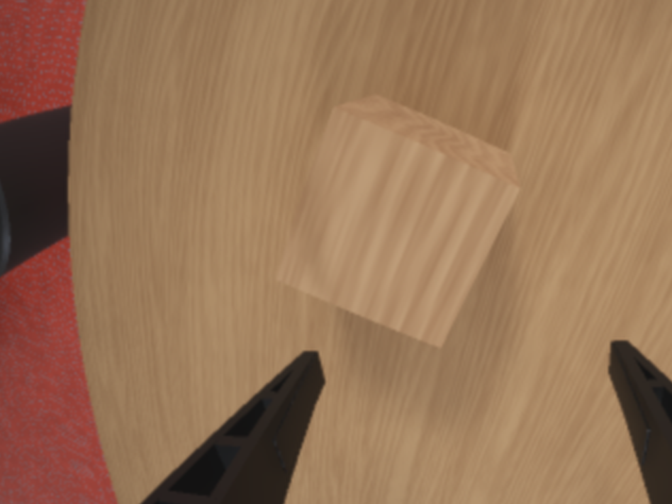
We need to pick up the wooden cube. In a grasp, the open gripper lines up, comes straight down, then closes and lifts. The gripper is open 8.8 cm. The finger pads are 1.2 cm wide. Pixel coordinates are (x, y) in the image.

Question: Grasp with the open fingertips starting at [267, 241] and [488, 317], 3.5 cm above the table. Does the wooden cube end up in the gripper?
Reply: Yes
